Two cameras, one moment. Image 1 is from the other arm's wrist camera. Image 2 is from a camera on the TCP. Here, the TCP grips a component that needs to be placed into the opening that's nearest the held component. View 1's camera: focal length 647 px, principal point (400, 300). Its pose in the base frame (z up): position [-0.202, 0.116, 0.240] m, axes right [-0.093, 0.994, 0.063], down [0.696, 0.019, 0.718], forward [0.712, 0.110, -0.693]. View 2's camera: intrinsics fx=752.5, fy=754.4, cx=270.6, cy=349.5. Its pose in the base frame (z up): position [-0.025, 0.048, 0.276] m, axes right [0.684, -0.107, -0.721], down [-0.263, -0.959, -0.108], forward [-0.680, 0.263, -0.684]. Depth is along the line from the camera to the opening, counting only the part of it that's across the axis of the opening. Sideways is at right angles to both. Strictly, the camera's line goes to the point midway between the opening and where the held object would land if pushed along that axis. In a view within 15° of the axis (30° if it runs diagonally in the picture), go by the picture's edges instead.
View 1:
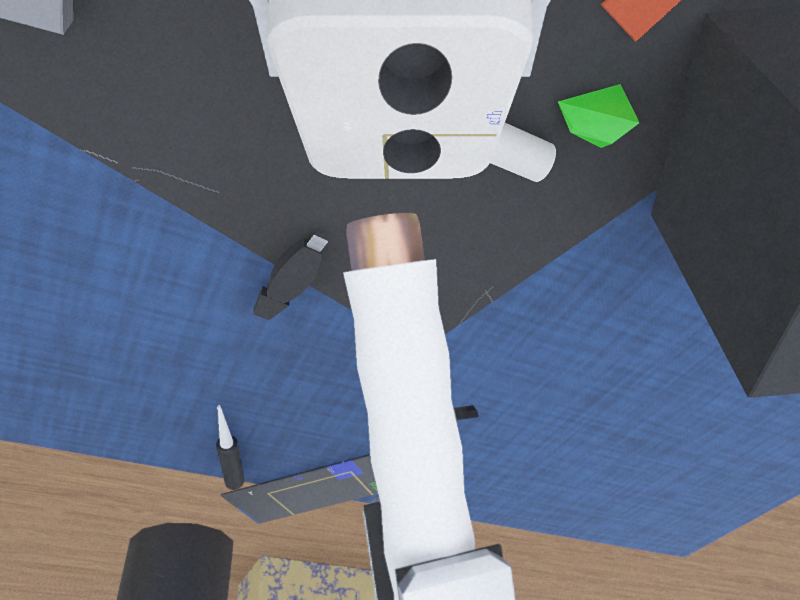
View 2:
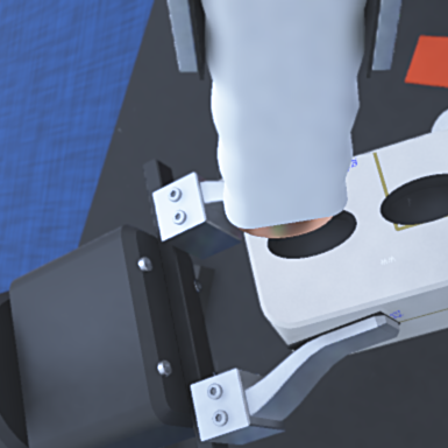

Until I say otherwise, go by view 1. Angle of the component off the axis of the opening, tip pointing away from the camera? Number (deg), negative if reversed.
-13
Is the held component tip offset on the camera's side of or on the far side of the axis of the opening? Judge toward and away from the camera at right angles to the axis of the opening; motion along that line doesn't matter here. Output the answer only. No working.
camera's side
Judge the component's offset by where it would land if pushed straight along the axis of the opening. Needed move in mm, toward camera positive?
-3.4 mm
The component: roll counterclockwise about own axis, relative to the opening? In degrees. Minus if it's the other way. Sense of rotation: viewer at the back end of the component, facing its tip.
-2
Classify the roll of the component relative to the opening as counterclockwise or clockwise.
clockwise
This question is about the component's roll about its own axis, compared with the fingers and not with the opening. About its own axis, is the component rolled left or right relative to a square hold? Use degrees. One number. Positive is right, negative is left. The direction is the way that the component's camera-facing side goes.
-10
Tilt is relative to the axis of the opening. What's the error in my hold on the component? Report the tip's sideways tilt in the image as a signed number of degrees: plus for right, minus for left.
-8°
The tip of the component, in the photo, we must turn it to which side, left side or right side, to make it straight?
right
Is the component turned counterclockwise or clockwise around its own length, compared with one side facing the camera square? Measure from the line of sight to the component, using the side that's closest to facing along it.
clockwise
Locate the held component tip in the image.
(381, 220)
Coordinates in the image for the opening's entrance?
(415, 82)
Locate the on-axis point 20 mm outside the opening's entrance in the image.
(415, 190)
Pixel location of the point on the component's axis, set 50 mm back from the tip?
(423, 513)
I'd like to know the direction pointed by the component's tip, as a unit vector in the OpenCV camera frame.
[-0.14, -0.99, -0.05]
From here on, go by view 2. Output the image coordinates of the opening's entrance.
(311, 233)
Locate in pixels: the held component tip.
(285, 216)
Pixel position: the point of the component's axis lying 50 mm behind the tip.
(284, 50)
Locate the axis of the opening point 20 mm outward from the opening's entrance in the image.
(298, 202)
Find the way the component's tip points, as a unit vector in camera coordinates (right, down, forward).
[0.02, 0.42, 0.91]
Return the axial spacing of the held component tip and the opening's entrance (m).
0.0265 m
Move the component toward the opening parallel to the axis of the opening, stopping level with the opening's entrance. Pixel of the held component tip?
(304, 256)
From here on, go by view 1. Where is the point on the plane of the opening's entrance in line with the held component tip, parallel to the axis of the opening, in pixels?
(382, 72)
